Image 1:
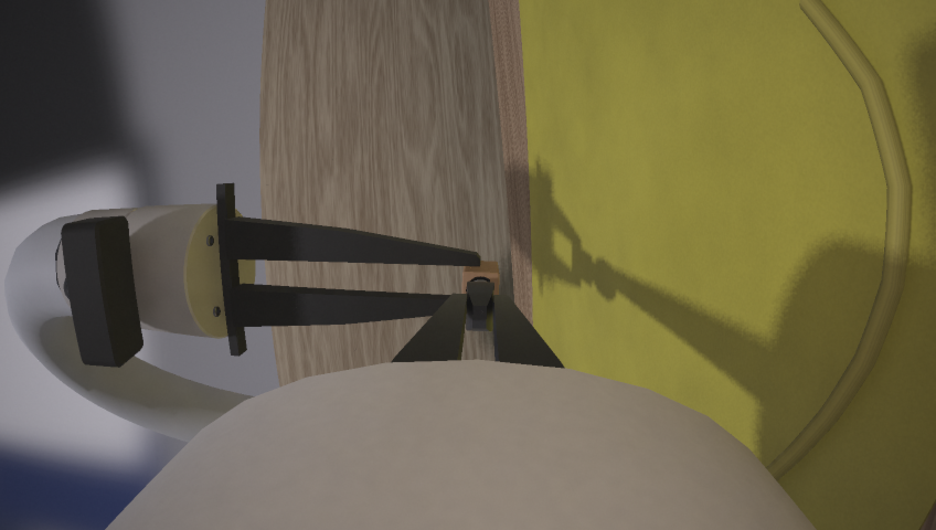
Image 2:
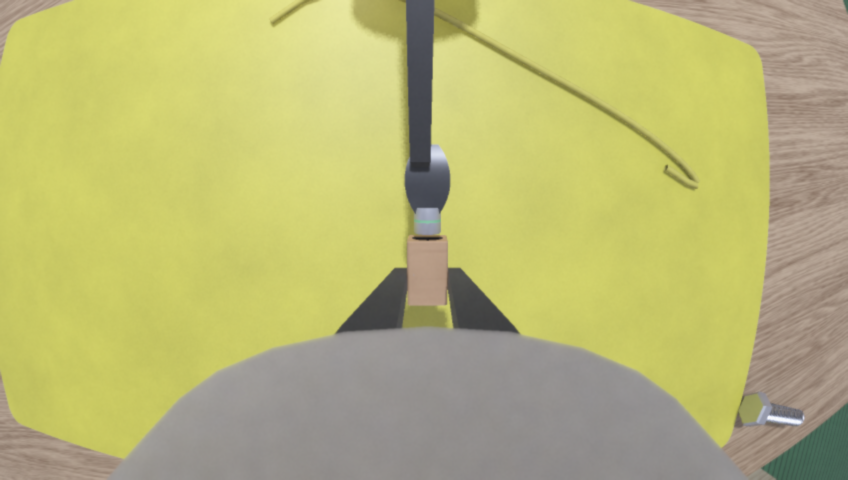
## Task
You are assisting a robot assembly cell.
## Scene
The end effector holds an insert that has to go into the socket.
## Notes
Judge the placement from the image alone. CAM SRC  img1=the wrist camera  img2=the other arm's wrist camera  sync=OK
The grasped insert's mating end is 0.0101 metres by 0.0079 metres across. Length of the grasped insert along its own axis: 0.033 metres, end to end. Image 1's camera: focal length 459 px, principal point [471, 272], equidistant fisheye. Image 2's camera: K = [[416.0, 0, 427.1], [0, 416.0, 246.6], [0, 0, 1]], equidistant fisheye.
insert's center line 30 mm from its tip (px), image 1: [479, 314]
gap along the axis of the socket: 2 mm
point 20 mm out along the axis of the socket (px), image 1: [480, 304]
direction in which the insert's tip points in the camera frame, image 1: [0.03, -0.22, 0.98]
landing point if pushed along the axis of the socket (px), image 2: [427, 237]
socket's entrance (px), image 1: [480, 290]
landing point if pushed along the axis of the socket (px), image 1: [480, 290]
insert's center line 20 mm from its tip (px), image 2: [427, 179]
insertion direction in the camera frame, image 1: [0.03, -0.22, 0.98]
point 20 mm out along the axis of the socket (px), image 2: [427, 184]
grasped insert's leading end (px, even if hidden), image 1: [480, 291]
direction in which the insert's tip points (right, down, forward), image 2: [0.00, 0.98, 0.20]
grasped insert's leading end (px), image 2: [427, 232]
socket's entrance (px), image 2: [427, 237]
